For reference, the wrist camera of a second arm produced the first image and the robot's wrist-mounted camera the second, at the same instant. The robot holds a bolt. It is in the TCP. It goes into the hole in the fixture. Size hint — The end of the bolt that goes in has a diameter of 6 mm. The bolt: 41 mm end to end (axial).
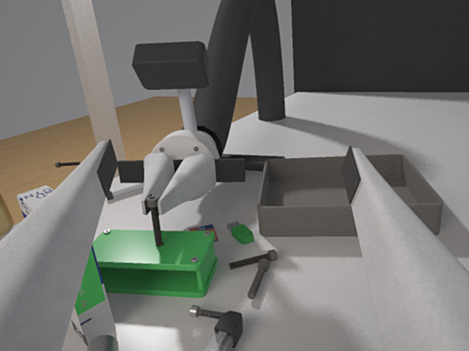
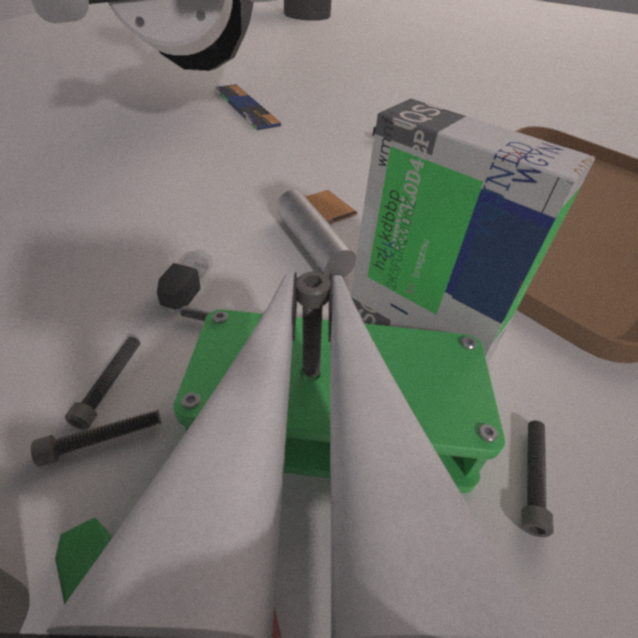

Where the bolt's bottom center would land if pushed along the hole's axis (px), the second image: (311, 370)

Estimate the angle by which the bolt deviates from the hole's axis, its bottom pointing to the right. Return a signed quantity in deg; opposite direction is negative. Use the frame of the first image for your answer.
-3

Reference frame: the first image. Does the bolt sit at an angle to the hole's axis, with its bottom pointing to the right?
No
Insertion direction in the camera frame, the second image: [-0.05, 0.71, 0.70]
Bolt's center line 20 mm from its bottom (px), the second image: (312, 331)
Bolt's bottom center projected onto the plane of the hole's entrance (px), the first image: (159, 244)
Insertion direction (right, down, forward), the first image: [0.10, 0.93, 0.37]
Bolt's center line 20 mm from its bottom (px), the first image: (155, 222)
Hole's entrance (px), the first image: (160, 244)
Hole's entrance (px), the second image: (310, 373)
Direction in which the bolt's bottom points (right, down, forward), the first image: [0.06, 0.94, 0.34]
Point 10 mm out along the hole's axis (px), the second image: (311, 353)
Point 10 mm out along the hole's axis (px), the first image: (157, 233)
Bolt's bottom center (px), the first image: (159, 244)
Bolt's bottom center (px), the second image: (311, 370)

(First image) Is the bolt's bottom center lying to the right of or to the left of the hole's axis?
Left

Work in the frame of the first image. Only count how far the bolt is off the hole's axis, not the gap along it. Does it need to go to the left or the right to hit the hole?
right

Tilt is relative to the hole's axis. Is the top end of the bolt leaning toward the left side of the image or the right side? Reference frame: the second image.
Left side
